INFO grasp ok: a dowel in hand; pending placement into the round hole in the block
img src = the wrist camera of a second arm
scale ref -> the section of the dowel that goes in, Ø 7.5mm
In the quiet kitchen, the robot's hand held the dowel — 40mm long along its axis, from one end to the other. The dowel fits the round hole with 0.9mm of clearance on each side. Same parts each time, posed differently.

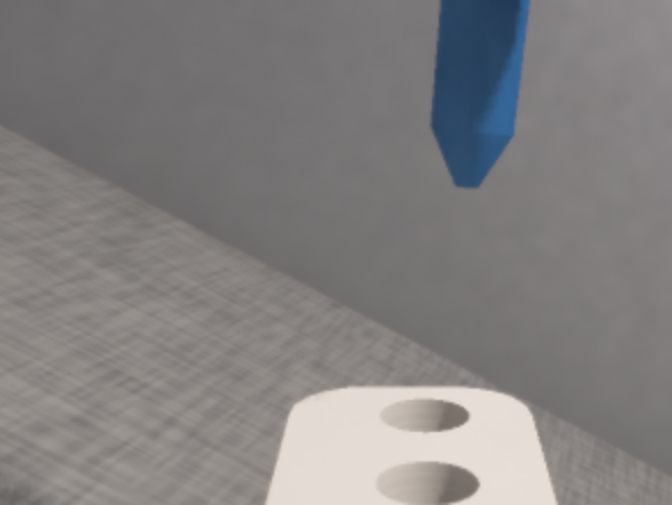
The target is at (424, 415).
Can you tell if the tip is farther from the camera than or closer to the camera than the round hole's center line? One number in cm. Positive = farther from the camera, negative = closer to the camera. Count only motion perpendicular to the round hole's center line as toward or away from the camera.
0.3

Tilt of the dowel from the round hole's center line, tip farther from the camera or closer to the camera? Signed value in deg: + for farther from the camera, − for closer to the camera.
-6

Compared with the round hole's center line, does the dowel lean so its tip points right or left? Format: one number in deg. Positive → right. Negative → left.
-5
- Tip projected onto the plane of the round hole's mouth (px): (460, 404)

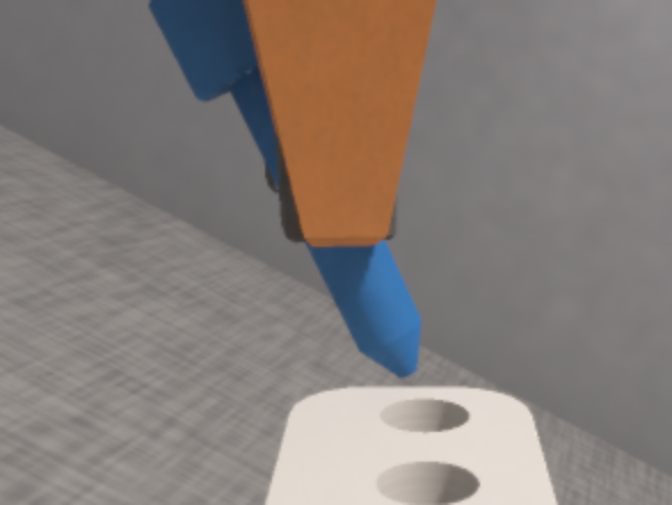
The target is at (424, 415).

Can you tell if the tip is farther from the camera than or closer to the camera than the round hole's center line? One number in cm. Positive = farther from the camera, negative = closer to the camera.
1.1

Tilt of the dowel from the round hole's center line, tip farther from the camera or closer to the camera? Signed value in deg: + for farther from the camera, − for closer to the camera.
-4

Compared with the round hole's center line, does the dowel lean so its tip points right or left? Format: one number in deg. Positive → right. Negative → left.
26
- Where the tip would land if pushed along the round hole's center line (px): (408, 379)

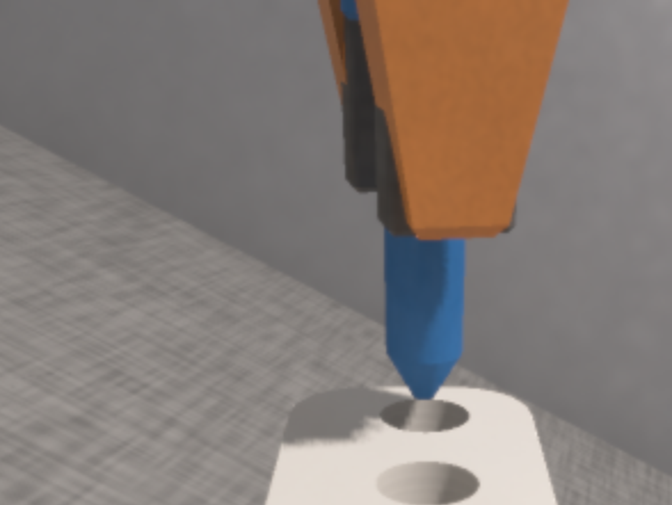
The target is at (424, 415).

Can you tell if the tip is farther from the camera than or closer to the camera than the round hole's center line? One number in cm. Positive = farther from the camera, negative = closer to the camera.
0.0

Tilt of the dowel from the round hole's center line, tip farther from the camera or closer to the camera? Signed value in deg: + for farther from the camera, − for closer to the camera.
0

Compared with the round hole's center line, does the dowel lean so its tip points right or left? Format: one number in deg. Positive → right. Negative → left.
0
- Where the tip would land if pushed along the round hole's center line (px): (423, 414)

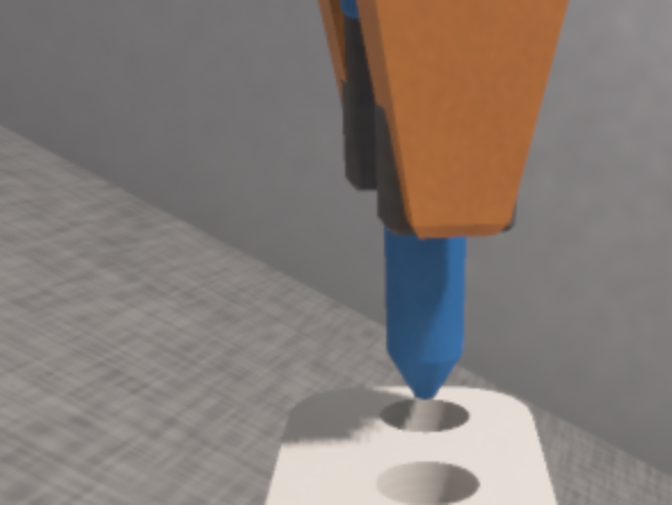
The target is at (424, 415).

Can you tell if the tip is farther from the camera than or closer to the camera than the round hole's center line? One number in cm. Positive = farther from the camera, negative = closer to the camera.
0.0

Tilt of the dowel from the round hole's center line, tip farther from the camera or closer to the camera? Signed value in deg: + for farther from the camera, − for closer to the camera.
0

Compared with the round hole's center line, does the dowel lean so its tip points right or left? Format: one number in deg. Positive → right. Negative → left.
0
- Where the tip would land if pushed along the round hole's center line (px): (424, 415)

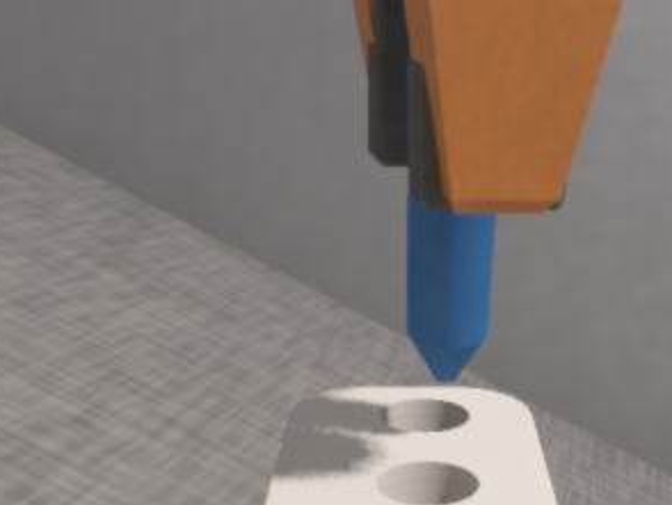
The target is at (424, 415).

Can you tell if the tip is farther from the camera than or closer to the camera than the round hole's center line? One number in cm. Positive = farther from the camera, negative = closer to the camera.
-0.4

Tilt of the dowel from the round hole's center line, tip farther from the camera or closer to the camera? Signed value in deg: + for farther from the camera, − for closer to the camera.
7

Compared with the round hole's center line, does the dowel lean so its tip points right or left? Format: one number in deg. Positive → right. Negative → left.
-1
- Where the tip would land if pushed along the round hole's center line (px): (444, 431)

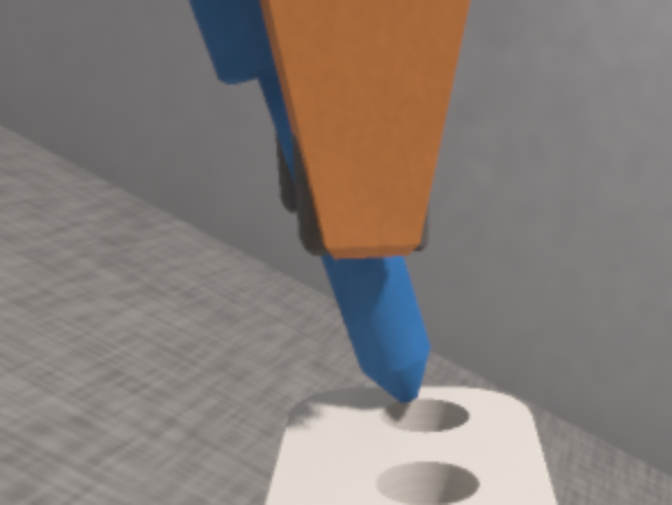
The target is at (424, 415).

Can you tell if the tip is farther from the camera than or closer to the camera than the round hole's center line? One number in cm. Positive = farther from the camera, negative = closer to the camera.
0.3

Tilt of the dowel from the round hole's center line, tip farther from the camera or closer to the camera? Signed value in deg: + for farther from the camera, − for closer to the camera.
3

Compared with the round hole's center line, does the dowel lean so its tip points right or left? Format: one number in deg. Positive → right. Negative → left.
17
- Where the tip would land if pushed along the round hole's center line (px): (408, 402)

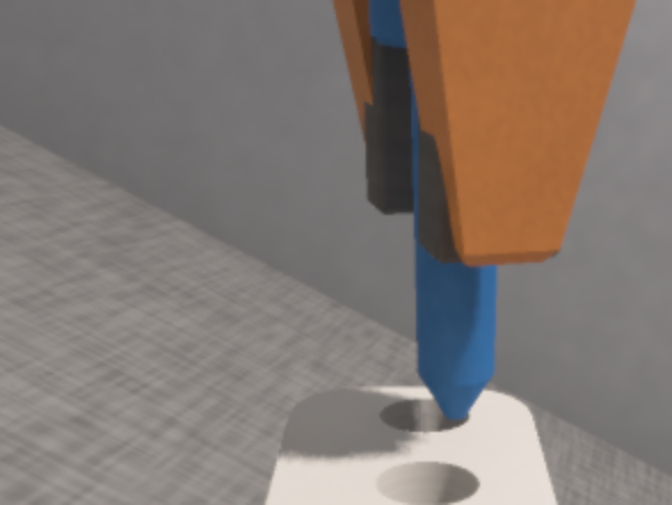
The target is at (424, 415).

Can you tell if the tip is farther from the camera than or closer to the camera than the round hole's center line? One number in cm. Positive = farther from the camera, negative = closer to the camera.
-0.2

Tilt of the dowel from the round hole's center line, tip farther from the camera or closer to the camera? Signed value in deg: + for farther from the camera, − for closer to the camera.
2

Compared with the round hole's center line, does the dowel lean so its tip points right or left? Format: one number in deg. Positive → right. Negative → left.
1
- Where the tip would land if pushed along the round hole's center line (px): (455, 421)

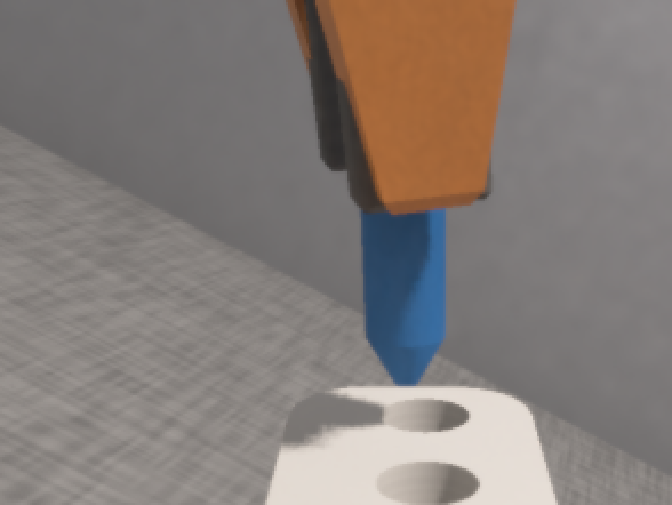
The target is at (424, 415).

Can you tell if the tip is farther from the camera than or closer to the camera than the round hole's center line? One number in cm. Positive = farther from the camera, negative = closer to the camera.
-0.3

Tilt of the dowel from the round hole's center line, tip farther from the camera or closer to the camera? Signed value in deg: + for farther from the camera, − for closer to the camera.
-2

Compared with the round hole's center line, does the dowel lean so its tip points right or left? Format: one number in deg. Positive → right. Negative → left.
0
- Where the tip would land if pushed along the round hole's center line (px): (406, 427)
